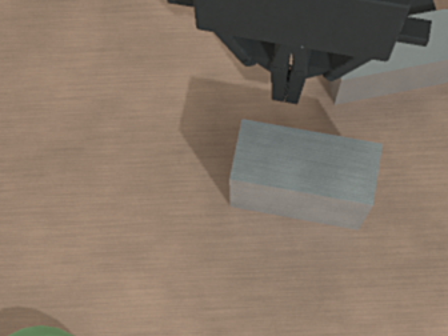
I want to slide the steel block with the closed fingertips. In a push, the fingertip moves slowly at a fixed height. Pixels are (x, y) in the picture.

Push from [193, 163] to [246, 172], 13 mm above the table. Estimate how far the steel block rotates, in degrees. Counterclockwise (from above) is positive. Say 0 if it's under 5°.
0
